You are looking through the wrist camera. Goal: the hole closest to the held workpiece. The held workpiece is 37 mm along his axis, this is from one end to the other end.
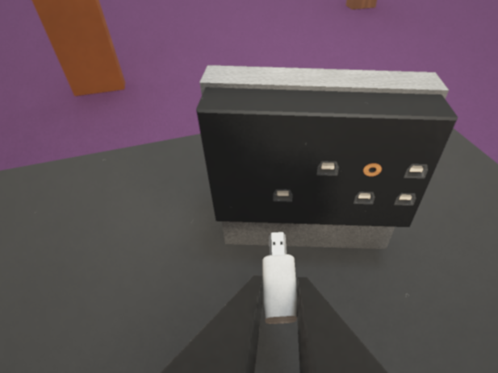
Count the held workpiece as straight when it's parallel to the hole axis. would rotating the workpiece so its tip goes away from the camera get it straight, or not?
yes

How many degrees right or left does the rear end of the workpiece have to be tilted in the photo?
5° left.

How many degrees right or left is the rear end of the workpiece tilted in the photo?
5° right.

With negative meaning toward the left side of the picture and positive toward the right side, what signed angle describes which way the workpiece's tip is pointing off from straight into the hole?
-5°

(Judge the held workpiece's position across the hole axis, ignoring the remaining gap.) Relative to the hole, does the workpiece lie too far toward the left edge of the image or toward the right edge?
It lies too far toward the left edge.

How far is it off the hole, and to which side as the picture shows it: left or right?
2 mm to the left

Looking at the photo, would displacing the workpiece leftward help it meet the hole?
No
